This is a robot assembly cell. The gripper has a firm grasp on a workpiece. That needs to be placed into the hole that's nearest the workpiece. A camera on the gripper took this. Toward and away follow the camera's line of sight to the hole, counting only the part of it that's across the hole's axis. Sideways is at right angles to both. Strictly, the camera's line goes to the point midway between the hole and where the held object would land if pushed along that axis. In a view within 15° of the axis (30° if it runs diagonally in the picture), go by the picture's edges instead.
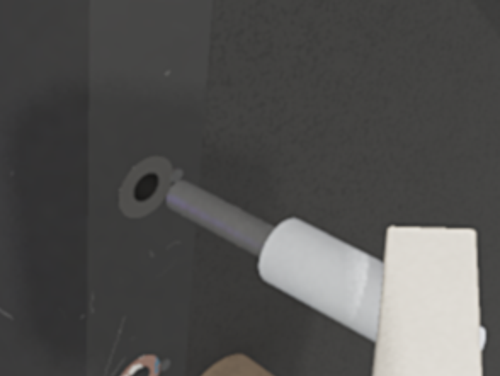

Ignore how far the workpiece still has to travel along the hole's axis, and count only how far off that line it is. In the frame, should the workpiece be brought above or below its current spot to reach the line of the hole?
Below

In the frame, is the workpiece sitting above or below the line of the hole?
Above

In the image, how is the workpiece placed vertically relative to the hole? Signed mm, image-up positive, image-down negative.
+1.4 mm

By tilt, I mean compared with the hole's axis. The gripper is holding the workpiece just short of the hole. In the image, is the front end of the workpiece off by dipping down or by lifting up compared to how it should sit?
down

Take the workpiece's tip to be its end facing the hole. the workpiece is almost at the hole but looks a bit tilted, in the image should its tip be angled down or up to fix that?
its tip should be angled up.

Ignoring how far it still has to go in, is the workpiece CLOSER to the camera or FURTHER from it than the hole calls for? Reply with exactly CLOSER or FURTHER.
CLOSER
